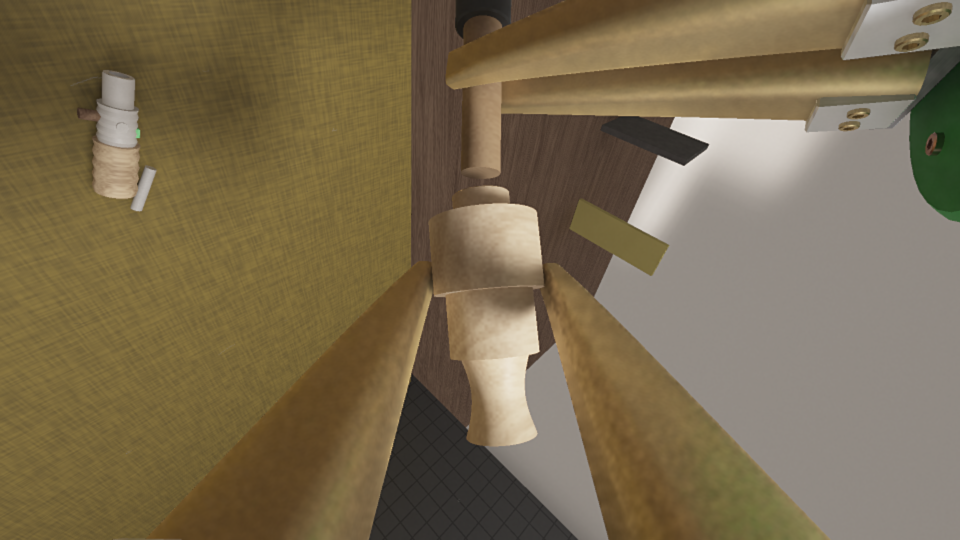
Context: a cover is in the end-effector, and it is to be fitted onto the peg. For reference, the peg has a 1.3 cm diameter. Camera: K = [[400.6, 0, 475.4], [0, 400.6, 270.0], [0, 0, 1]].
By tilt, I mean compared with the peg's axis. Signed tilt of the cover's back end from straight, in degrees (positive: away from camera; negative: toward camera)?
-3°
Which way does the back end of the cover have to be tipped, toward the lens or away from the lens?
Away from the lens
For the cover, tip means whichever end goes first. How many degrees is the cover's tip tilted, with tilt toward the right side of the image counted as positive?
-6°
